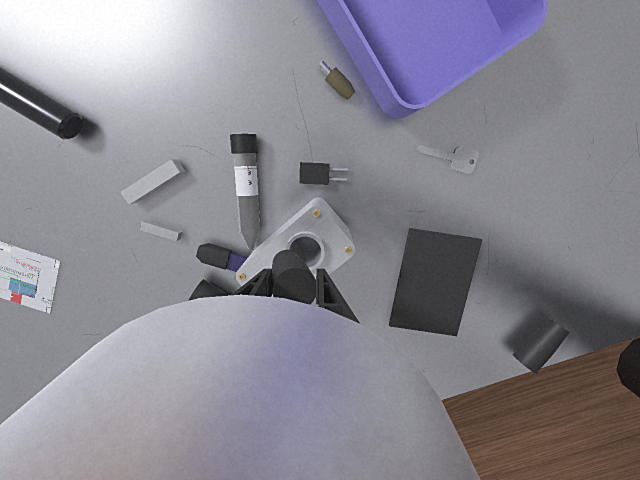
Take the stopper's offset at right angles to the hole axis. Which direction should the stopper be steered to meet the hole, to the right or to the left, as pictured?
It should be steered to the right.
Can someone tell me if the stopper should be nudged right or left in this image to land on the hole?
It should be nudged right.
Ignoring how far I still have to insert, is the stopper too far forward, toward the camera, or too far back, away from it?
It's too far back.
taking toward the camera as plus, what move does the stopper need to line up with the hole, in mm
+3.7 mm
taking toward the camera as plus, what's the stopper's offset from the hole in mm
-3.7 mm
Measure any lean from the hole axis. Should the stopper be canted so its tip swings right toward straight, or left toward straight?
Right
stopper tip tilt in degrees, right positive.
-11.5
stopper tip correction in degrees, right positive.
11.5
